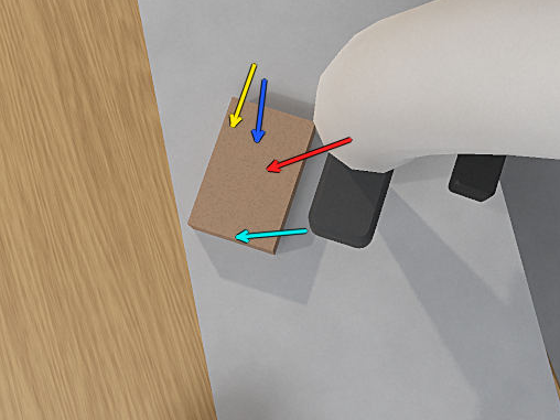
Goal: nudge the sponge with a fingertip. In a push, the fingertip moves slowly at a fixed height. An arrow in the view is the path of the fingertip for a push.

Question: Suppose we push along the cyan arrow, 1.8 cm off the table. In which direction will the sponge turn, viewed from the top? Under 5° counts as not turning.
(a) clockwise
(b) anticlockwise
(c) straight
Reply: a
